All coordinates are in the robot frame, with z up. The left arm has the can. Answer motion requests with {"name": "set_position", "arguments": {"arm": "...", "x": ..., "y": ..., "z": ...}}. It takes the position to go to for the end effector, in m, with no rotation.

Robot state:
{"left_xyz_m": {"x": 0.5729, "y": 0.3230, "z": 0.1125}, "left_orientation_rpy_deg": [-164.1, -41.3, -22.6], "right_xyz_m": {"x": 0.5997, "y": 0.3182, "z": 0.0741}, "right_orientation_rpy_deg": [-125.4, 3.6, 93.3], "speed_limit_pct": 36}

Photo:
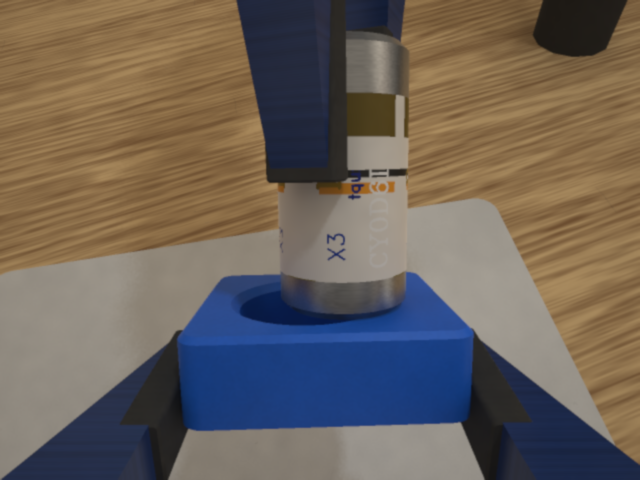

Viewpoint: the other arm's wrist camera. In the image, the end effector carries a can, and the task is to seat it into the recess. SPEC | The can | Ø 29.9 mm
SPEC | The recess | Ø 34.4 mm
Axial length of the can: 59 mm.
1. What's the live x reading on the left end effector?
0.5729

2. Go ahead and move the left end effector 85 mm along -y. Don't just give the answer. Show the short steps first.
Now at {"x": 0.5729, "y": 0.3230, "z": 0.1125}
Move by {"x": 0.0000, "y": -0.0850, "z": 0.0000}
x: 0.5729 + 0.0000 = 0.5729
y: 0.3230 - 0.0850 = 0.2380
z: 0.1125 + 0.0000 = 0.1125
So: {"name": "set_position", "arguments": {"arm": "left", "x": 0.5729, "y": 0.2380, "z": 0.1125}}
